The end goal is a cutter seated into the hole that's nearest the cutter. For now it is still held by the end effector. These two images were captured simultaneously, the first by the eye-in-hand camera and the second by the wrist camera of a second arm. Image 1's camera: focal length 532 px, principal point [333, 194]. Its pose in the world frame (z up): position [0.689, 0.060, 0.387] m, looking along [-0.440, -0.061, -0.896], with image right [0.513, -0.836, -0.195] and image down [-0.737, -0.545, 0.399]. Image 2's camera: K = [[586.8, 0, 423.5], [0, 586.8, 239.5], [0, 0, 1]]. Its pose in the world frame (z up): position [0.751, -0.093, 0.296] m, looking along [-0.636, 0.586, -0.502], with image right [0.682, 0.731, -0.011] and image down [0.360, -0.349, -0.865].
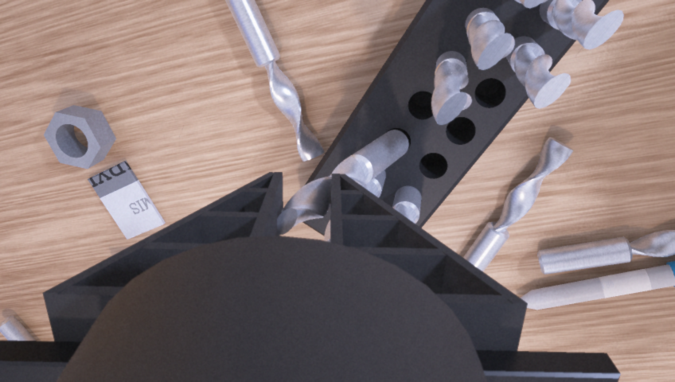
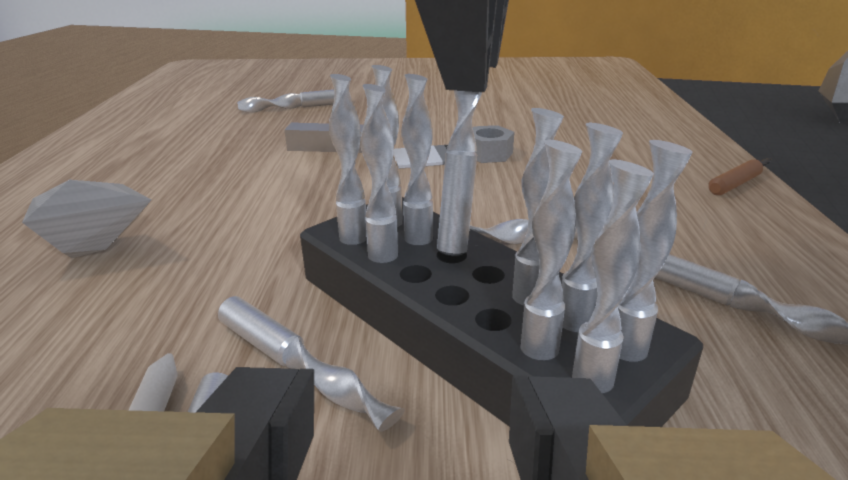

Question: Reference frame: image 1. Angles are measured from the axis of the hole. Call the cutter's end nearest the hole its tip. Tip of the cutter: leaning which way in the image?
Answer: Right
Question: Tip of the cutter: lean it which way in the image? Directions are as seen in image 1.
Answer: Left
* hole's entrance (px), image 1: [396, 141]
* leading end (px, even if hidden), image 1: [396, 142]
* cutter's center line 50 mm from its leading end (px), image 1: [338, 183]
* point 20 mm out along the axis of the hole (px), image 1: [391, 158]
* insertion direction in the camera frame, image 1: [0.20, -0.40, 0.90]
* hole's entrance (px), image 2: [451, 255]
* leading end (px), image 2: [451, 251]
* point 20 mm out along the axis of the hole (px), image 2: [452, 205]
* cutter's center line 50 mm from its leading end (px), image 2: [465, 111]
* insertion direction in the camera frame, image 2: [0.01, 0.86, 0.50]
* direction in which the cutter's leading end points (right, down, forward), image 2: [-0.08, 0.96, 0.25]
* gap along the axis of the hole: 1 mm
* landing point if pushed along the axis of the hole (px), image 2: [451, 255]
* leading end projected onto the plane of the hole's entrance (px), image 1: [396, 141]
